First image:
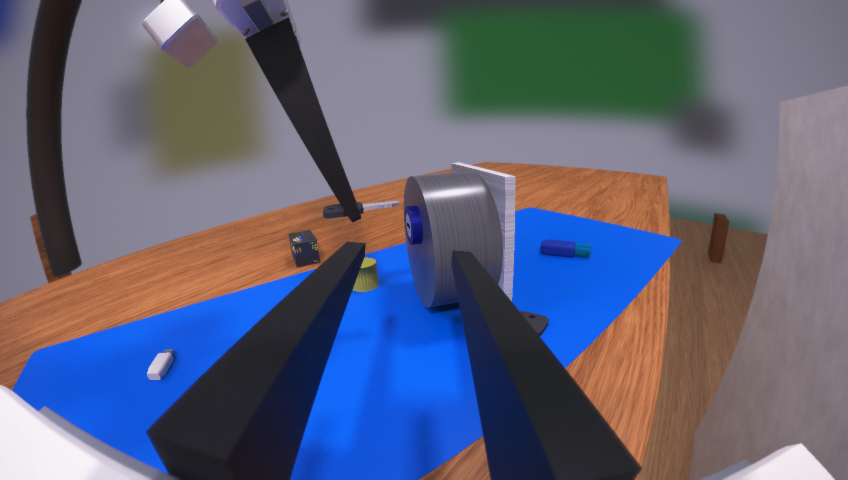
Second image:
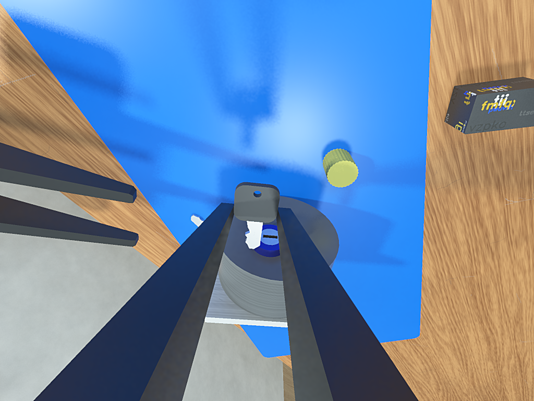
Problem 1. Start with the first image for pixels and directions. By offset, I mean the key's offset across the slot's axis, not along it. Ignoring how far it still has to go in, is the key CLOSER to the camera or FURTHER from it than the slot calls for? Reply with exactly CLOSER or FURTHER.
CLOSER
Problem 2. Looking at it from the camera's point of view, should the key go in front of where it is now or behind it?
behind
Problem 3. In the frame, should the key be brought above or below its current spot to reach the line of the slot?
Below
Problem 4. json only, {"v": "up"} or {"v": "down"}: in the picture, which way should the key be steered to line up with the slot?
{"v": "down"}
